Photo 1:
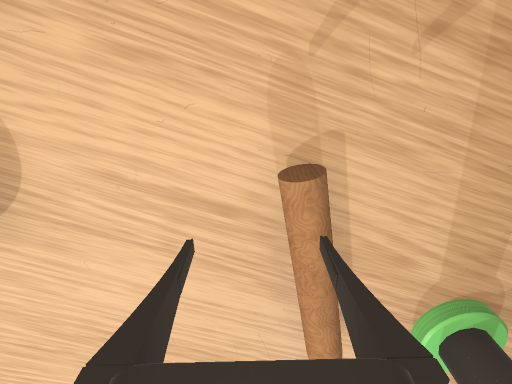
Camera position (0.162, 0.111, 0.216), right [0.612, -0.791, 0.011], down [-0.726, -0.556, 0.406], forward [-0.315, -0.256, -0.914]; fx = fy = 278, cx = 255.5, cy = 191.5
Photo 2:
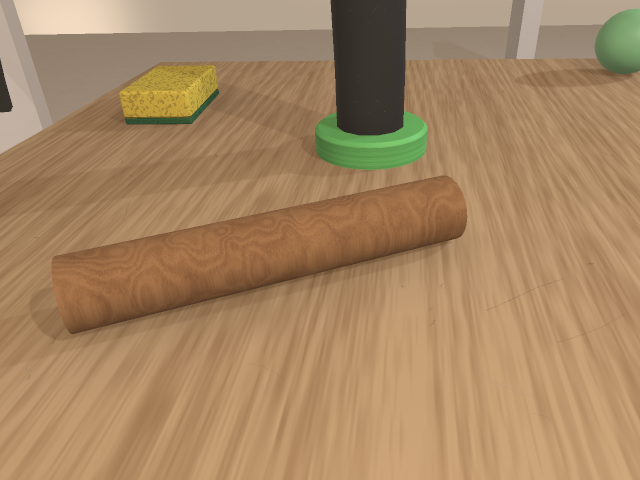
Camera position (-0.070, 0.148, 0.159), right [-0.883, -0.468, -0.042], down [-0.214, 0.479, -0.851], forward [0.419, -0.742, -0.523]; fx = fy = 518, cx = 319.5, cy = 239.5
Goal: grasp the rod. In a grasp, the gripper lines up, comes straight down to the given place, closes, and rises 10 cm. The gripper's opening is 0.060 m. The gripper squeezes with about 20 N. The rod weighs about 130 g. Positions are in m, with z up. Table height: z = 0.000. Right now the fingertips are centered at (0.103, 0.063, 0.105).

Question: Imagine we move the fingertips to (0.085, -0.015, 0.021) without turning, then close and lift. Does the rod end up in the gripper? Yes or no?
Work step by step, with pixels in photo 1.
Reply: Open fingertips: (279, 248) and (350, 246)
Their height above the table: 0.021 m
Way in: clear.
The fingers overlap it by 0.016 m from their tips.
Width at the pads: 0.036 m
Once gripped, the pads press on it about 15° from head-on.
Weight: about 130 g
Center of mass: (314, 276), 0.034 m horizontally from the middle of where it's gripped
The pads can hold that.
Answer: Yes

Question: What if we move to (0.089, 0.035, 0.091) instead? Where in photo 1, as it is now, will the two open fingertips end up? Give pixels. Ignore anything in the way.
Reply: (227, 272) and (334, 270)

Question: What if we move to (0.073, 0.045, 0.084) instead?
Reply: (200, 274) and (300, 271)

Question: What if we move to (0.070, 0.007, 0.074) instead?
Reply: (247, 292) and (337, 290)
